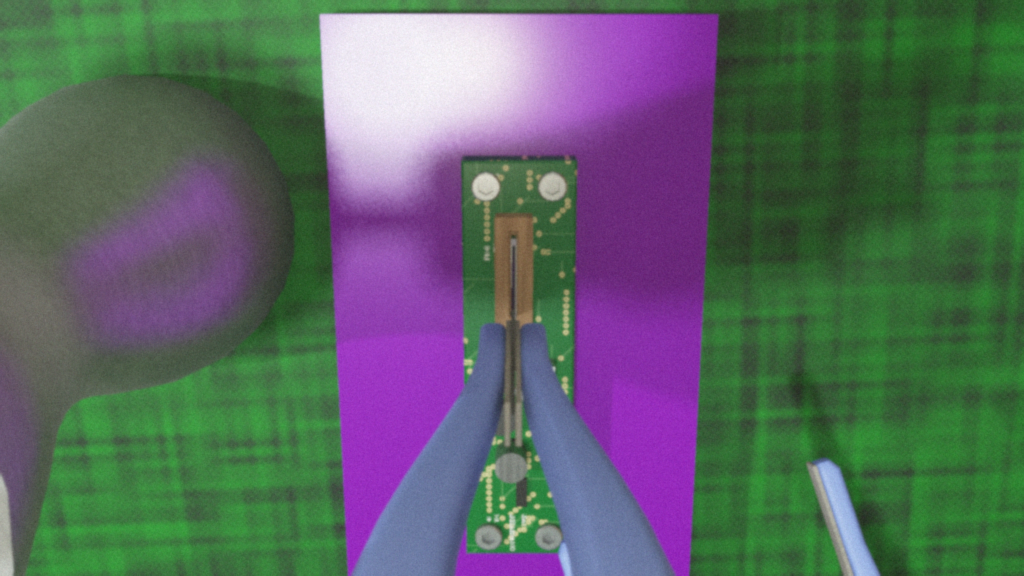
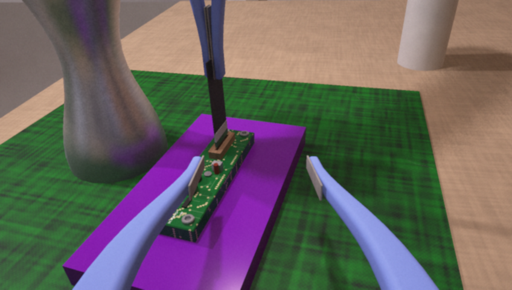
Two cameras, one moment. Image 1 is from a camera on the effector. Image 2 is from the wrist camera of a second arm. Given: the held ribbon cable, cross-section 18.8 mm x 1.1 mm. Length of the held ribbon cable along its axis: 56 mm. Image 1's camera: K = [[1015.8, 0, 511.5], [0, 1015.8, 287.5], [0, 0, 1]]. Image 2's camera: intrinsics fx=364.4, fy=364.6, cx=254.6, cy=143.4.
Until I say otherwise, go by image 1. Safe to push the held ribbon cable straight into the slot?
Yes. It's lined up and straight, so slide it straight in.
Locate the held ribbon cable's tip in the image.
x=513, y=276
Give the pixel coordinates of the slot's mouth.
x=513, y=275
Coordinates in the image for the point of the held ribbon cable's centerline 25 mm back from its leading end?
x=513, y=309
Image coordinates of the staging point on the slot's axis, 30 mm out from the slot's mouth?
x=513, y=315
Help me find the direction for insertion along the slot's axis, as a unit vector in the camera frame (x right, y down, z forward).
[0.00, -0.27, 0.96]
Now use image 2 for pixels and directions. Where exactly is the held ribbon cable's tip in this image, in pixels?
x=221, y=140
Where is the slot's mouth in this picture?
x=222, y=141
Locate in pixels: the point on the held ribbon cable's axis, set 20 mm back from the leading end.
x=218, y=113
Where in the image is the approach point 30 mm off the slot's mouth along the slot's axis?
x=217, y=100
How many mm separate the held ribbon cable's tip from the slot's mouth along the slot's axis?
1 mm
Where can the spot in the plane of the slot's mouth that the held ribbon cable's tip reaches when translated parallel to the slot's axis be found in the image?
x=222, y=141
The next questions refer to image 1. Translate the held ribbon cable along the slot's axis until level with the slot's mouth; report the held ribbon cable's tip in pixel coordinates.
x=513, y=274
